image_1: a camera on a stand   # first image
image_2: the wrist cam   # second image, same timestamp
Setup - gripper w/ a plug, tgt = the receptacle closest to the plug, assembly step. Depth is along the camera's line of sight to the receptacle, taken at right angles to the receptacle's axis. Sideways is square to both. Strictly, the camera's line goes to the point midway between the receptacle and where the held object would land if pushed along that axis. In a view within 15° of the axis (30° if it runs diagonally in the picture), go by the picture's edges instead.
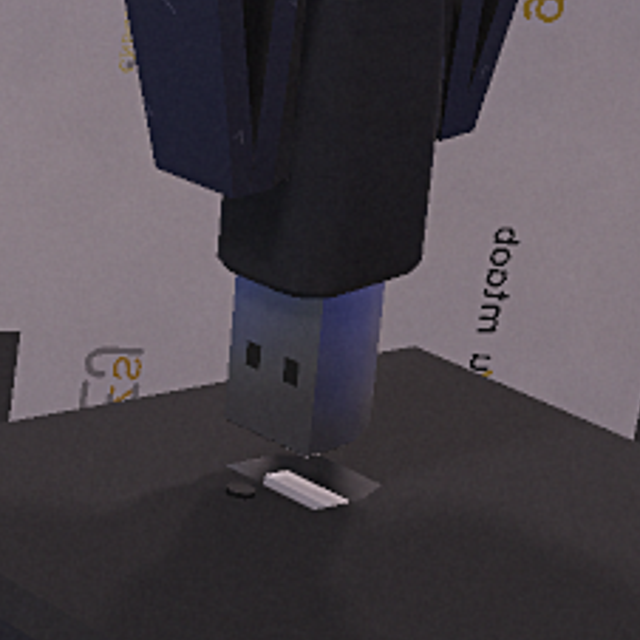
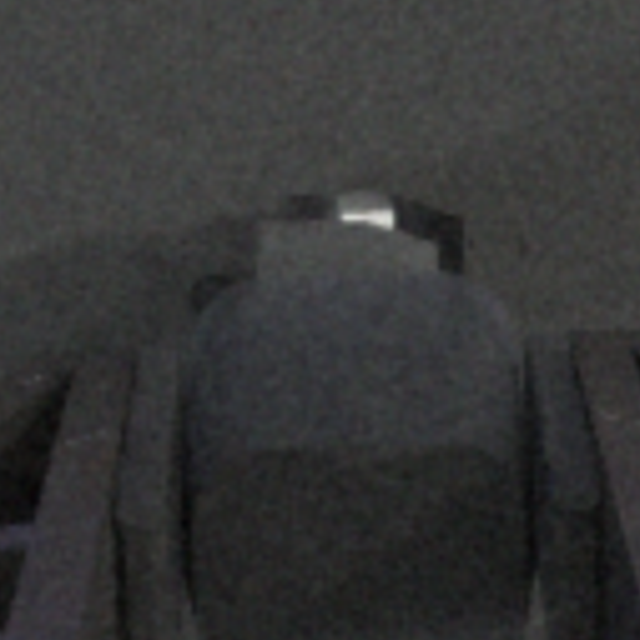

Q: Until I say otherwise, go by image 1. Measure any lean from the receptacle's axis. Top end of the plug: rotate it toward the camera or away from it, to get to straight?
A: Away
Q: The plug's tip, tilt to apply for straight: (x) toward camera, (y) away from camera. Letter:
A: x
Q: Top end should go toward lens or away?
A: away
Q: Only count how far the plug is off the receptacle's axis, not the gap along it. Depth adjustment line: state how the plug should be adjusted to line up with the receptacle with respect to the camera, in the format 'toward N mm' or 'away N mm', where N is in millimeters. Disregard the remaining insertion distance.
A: away 0.8 mm
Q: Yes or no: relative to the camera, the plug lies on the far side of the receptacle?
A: No
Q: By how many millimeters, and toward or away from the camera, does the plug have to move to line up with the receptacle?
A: 0.8 mm away from the camera.
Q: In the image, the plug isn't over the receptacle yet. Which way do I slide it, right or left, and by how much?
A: Right, 1.1 mm
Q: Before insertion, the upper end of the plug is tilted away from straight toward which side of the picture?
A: Left
